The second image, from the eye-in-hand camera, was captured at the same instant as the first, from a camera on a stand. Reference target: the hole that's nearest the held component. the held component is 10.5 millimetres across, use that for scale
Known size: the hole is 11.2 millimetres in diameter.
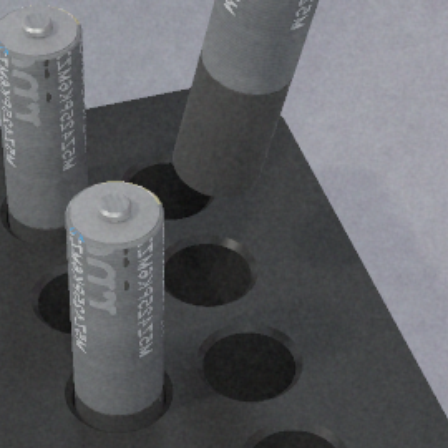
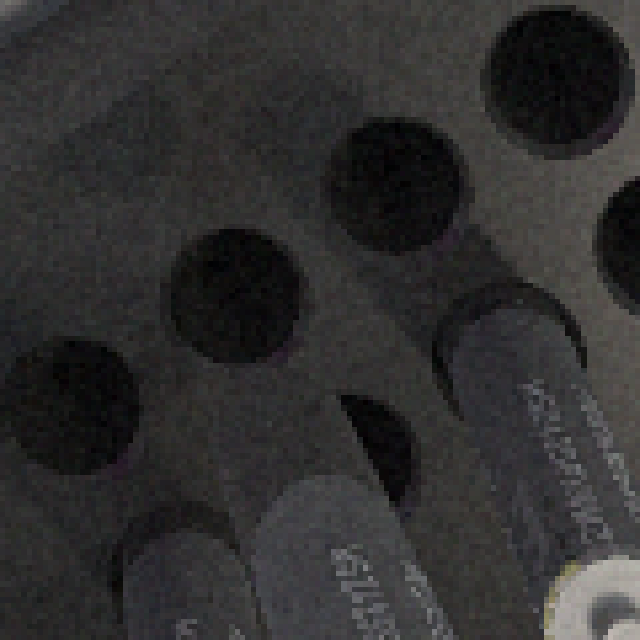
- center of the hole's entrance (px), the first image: (207, 270)
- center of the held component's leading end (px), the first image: (215, 165)
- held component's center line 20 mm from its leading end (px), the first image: (254, 40)
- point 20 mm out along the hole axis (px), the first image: (211, 148)
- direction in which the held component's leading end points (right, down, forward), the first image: [-0.16, 0.55, 0.82]
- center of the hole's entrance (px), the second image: (235, 303)
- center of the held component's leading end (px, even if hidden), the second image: (280, 442)
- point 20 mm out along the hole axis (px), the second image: (270, 470)
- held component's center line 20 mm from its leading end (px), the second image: (340, 589)
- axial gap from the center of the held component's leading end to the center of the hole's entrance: 18.3 mm
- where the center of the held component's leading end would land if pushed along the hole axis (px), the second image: (247, 292)
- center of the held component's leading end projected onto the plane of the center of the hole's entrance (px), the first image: (211, 276)
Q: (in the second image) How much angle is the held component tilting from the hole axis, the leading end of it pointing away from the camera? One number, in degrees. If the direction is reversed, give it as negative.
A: 11
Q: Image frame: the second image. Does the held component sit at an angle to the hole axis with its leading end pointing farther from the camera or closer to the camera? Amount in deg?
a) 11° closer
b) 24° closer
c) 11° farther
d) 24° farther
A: c
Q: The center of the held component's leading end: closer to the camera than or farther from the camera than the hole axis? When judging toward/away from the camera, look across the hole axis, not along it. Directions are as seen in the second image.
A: closer
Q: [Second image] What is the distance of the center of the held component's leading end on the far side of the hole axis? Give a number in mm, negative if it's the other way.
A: -0.7
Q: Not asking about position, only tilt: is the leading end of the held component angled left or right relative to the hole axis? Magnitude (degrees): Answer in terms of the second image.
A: left, 5°
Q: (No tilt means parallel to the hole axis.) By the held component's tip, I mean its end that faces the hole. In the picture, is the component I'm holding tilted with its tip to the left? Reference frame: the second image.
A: Yes
